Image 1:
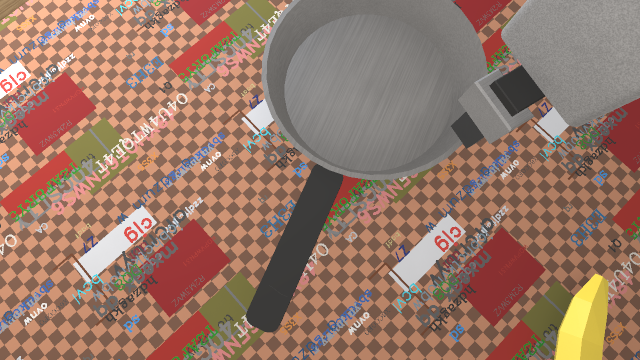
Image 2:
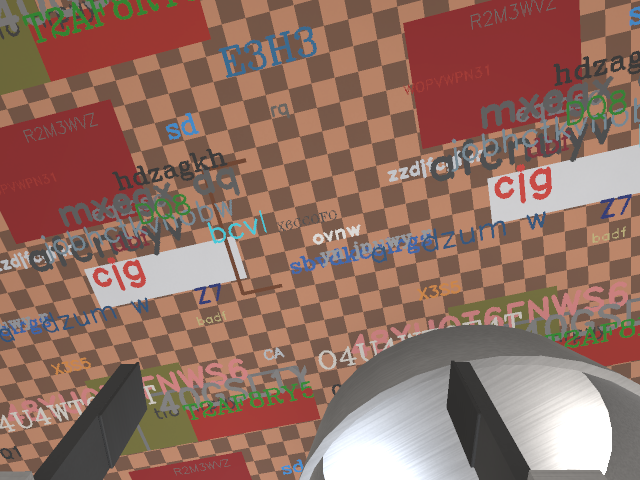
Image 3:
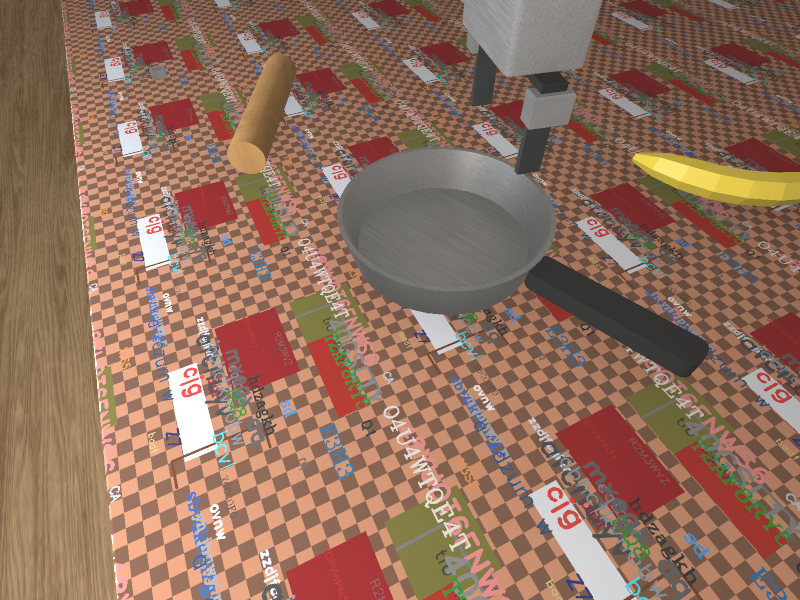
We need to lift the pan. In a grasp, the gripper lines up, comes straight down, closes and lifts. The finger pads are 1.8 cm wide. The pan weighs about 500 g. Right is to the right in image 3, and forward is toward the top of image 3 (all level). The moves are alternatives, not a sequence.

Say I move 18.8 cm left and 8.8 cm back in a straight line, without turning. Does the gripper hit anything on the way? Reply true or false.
false

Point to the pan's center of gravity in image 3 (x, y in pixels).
[451, 238]

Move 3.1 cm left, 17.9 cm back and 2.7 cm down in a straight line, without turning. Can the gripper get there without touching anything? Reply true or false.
false

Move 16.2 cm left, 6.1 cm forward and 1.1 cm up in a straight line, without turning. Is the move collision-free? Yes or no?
Yes

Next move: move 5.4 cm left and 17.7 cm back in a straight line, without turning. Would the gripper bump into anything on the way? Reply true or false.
false
